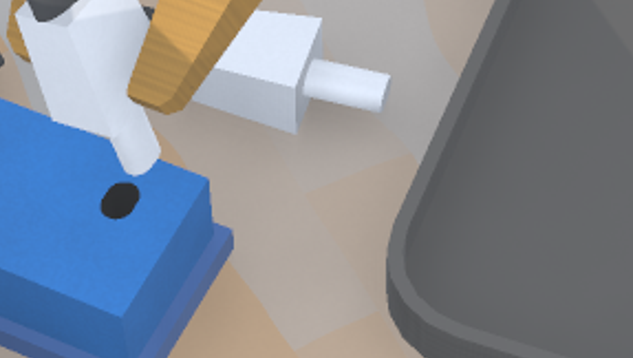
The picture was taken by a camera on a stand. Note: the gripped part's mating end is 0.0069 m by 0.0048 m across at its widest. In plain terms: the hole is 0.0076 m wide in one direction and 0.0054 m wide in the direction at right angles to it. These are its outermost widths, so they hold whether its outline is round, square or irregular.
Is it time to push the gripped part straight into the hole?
Not yet. Swing the gripped part's back end 13° right and 11° towards the camera, pivoting on its leading end. Turn it 7° counterclockwise, as seen from its back end. Shift the gripped part 4.4 mm left. Then guide it straight in.

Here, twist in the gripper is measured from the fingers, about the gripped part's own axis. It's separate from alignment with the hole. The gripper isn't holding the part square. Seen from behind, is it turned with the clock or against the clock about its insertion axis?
It's turned with the clock.

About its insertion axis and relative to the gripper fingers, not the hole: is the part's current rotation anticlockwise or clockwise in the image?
clockwise

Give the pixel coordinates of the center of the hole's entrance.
[120, 200]

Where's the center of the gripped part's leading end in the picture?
[142, 160]

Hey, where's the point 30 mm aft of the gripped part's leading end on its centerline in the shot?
[74, 8]

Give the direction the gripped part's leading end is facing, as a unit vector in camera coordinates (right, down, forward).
[0.28, 0.54, 0.79]

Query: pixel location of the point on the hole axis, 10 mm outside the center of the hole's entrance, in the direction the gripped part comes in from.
[113, 160]

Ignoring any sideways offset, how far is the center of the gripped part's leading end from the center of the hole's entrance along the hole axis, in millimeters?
9.6 mm

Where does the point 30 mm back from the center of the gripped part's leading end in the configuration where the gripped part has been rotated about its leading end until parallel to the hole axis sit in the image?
[124, 24]

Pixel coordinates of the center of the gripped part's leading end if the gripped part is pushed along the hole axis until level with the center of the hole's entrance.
[148, 198]
